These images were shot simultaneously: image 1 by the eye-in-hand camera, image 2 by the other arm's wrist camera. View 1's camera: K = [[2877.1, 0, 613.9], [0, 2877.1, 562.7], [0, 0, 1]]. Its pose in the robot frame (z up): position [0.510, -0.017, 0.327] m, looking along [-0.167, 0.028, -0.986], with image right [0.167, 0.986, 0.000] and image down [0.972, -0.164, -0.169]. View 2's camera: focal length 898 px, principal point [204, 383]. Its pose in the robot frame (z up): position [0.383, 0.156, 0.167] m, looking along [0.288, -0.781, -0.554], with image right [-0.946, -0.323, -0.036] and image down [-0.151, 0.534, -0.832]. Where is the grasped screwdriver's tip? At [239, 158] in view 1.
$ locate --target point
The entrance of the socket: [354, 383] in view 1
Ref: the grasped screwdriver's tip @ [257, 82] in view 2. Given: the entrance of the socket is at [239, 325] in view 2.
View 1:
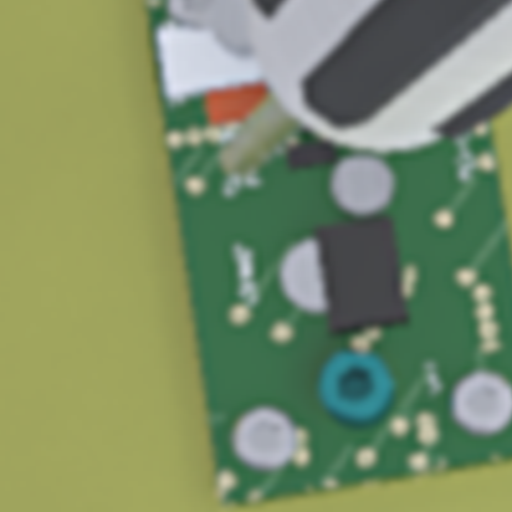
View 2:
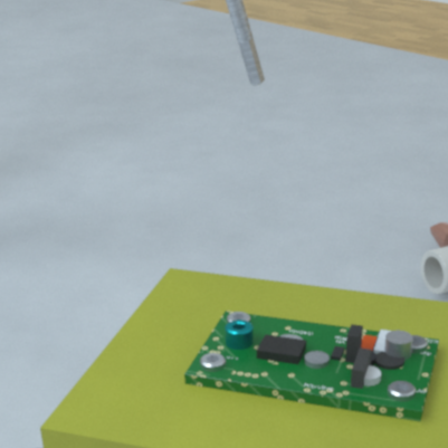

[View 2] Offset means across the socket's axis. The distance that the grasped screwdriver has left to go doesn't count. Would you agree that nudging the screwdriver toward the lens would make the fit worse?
No

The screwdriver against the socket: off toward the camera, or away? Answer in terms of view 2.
away

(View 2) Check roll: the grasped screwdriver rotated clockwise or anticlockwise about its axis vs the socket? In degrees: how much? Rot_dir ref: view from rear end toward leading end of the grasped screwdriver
Can't tell exactly from this view: somewhere between 3.0° clockwise and 31.0° anticlockwise. I'd look again from closer, or from another side.

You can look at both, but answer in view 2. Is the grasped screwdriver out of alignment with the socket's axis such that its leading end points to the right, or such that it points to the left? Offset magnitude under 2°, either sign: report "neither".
Right

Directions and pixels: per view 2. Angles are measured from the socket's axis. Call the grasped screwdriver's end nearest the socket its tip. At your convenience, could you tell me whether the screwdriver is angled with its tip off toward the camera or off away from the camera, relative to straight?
Away

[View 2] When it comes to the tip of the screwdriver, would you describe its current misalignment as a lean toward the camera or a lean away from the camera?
Away
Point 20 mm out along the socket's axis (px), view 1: [334, 332]
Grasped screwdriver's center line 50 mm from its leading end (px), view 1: [350, 46]
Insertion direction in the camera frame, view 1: [0.00, 0.17, 0.99]
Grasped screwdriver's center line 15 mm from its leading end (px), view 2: [238, 15]
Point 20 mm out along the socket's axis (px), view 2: [237, 253]
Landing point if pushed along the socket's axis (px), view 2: [258, 322]
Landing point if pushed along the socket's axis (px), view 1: [317, 346]

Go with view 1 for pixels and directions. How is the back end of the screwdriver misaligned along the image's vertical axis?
Tilted down
